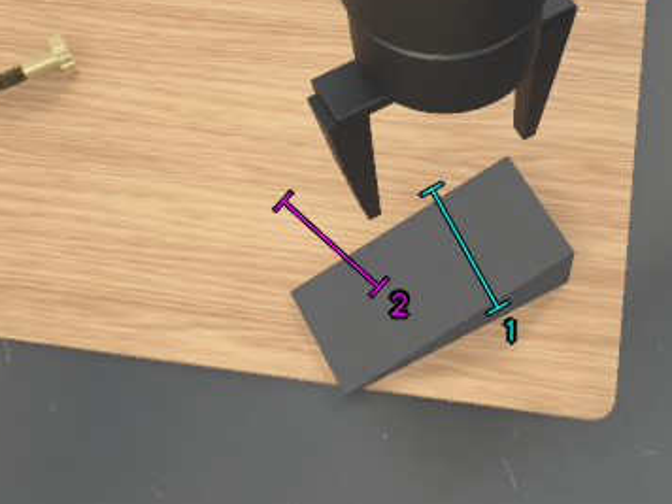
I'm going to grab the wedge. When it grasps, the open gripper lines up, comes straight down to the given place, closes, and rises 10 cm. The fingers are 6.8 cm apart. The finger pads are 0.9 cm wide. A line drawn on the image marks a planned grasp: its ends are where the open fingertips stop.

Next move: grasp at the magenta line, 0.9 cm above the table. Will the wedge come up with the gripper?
No.
